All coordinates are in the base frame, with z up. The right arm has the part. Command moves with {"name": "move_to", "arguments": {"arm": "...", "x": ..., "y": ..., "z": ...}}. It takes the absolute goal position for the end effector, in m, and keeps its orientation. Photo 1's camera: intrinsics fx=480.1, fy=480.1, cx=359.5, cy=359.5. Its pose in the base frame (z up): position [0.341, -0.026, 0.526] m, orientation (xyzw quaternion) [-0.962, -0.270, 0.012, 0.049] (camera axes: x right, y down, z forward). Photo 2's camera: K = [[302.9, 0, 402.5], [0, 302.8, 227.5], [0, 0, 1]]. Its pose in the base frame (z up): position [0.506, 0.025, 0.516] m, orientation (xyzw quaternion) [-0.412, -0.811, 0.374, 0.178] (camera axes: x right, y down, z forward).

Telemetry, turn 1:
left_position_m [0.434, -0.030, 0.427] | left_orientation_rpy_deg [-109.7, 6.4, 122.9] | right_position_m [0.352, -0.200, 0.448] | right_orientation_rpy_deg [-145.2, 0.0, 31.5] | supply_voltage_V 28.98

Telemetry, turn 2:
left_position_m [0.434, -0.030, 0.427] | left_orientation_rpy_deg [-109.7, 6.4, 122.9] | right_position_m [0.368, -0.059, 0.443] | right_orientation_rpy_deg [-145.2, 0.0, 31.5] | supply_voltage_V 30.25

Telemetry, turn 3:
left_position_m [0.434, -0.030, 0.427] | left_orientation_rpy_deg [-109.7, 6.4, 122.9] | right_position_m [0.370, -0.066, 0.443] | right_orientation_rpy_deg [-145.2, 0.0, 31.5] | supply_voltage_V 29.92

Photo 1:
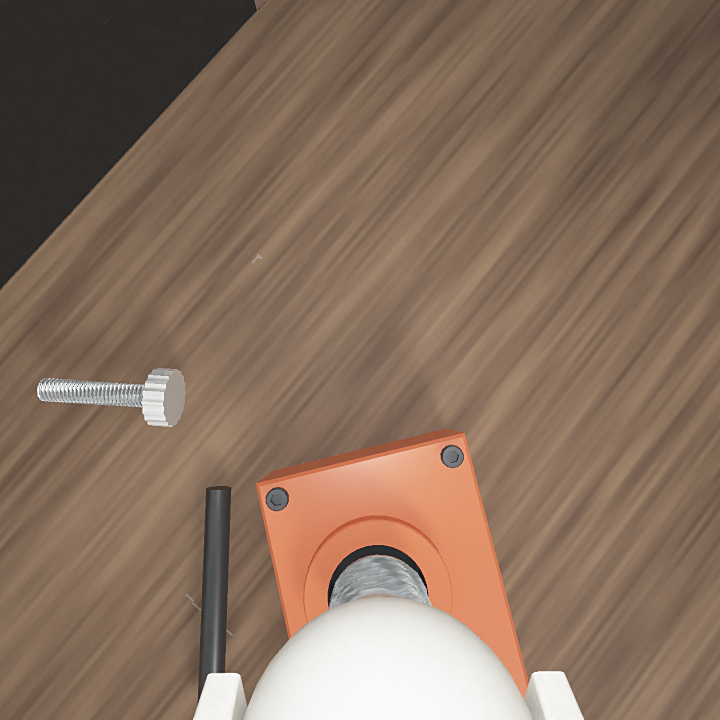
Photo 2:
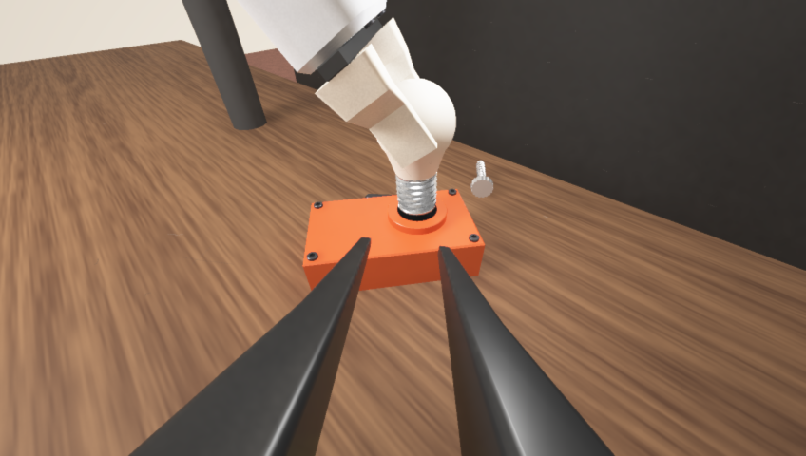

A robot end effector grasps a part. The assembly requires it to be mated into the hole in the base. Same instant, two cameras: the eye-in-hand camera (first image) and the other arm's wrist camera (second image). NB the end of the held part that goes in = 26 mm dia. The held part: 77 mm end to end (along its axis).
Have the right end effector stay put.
{"name": "move_to", "arguments": {"arm": "right", "x": 0.370, "y": -0.066, "z": 0.443}}
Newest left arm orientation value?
[-109.7, 6.4, 122.9]
